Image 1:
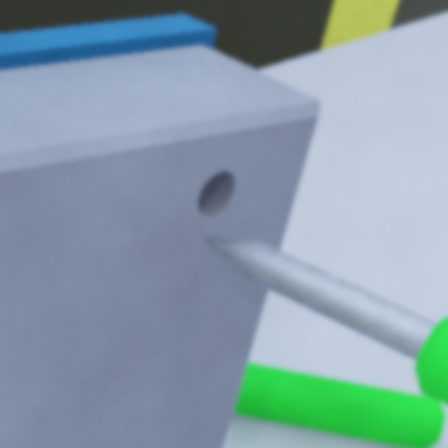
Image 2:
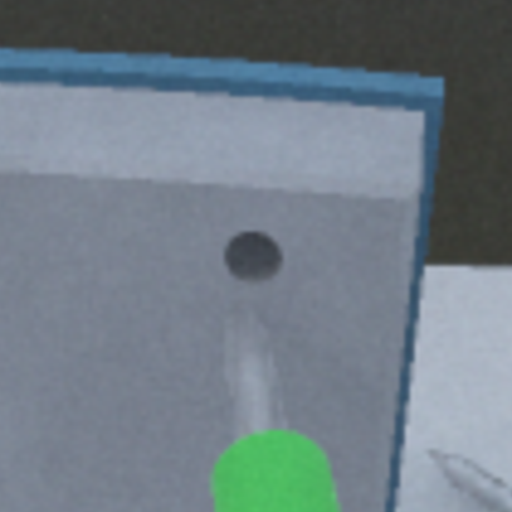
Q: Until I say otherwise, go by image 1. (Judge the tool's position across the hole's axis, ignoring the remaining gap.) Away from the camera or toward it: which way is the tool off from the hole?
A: away

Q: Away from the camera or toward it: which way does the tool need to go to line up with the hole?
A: toward

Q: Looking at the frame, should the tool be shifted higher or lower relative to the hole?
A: Higher

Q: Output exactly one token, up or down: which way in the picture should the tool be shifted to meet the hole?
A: up

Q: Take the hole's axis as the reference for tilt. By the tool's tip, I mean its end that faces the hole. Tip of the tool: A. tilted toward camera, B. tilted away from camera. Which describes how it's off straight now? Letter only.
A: A

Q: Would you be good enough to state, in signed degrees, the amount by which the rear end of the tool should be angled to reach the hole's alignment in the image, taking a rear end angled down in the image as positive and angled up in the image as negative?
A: +5.4°

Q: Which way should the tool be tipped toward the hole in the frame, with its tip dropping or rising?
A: rising
